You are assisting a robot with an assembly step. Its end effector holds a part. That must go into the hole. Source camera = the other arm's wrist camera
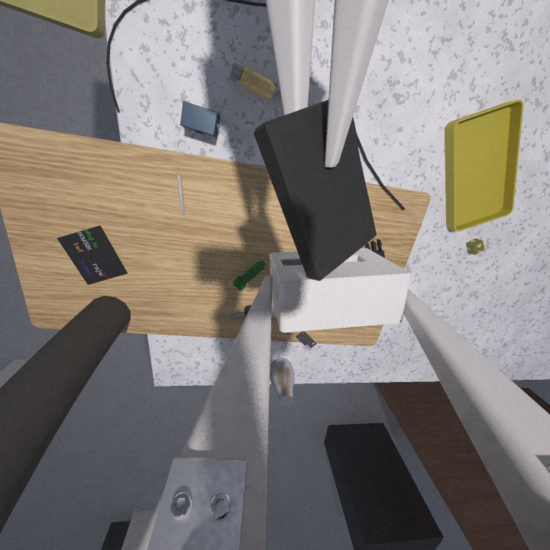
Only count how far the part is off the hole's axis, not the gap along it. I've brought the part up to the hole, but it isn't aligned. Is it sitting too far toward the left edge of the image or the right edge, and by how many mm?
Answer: The right edge, 10 mm
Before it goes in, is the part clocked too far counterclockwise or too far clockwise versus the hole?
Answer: counterclockwise
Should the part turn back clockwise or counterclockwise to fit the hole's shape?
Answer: clockwise
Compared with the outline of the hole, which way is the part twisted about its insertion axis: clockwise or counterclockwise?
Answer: It's twisted counterclockwise.
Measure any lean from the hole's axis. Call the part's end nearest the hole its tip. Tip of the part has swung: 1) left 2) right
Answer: 2
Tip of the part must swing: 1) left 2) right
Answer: 1
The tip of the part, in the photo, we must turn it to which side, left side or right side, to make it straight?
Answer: left
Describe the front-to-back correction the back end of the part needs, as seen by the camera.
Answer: Leaning away from the camera
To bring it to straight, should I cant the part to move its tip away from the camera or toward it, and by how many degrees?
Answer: Tip toward the camera, 10°
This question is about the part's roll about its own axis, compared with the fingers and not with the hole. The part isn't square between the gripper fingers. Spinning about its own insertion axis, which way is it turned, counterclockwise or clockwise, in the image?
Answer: clockwise
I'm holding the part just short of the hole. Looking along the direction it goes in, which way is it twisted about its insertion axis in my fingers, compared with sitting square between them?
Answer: Clockwise
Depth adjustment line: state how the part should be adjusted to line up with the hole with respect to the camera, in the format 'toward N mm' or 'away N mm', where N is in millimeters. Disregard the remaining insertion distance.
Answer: away 15 mm
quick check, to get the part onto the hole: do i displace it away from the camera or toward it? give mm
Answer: away from the camera, 15 mm
